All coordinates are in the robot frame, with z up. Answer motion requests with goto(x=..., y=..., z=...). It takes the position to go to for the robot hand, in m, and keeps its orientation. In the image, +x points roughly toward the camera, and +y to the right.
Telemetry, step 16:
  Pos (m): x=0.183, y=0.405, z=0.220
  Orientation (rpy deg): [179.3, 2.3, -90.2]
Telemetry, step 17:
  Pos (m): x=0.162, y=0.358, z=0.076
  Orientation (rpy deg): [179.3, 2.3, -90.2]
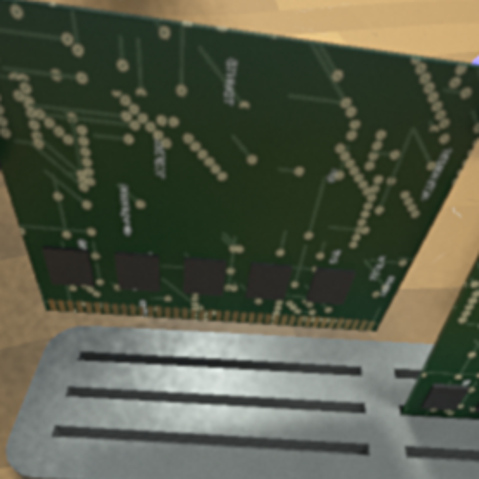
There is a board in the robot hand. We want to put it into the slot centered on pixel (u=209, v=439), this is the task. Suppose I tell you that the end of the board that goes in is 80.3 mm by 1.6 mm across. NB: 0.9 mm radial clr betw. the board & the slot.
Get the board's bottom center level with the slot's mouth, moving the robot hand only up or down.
goto(x=0.162, y=0.358, z=0.053)
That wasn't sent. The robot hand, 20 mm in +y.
goto(x=0.162, y=0.378, z=0.076)
